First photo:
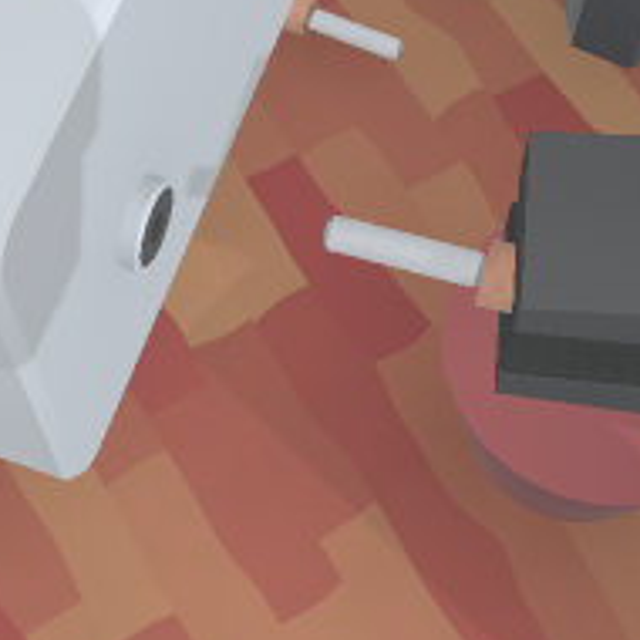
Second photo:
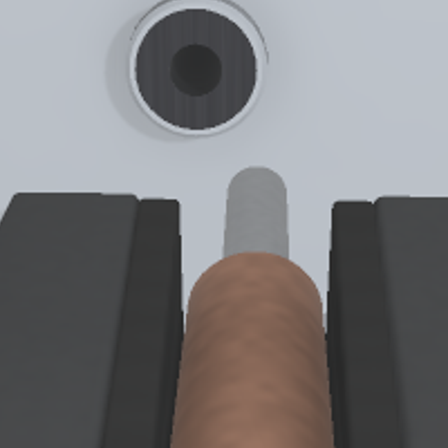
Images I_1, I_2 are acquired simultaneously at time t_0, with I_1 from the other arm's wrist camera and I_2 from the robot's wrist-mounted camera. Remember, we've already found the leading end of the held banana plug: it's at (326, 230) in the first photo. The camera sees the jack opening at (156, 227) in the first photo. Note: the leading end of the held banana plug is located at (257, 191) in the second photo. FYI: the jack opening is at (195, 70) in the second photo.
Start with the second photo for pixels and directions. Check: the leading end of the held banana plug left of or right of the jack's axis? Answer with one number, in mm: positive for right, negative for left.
+5.0
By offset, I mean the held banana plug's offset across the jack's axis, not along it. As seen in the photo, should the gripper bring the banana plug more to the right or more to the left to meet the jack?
It should bring it more to the left.
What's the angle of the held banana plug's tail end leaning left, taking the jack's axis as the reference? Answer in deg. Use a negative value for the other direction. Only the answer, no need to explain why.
0
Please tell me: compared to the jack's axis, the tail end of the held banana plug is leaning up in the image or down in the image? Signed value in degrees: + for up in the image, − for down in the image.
-3
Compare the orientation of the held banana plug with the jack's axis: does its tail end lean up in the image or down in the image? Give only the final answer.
Down
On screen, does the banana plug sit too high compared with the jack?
No
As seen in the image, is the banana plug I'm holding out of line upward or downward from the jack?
downward
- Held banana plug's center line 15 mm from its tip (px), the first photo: (457, 264)
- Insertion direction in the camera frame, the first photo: [-0.94, -0.30, 0.15]
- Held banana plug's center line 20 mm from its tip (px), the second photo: (254, 330)
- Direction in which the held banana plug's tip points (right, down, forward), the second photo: [0.03, -0.46, 0.89]
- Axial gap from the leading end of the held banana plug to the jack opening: 19.4 mm
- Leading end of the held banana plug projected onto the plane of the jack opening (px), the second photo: (258, 115)
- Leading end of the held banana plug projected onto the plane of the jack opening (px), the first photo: (165, 180)
